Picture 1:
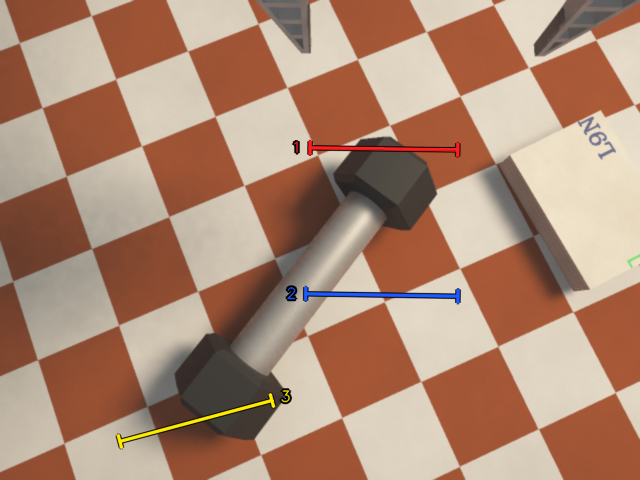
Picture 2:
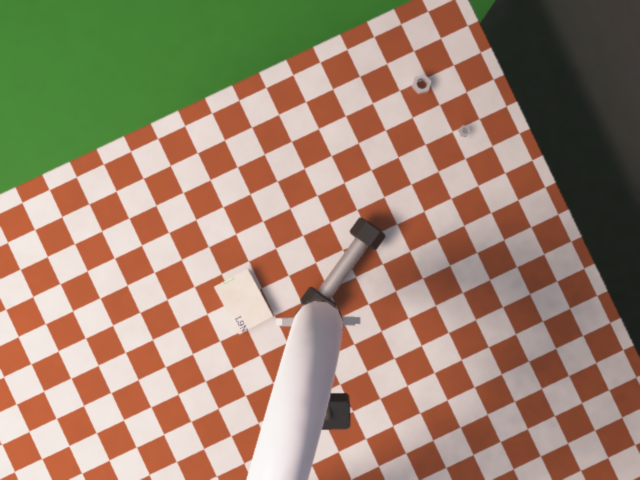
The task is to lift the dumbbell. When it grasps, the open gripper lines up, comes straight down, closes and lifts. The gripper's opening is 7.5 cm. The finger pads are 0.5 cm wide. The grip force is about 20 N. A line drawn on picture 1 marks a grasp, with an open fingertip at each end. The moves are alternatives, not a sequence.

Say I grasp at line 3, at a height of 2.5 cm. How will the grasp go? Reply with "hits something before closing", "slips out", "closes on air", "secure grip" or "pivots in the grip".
hits something before closing

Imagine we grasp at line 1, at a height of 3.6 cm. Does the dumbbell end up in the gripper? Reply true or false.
false
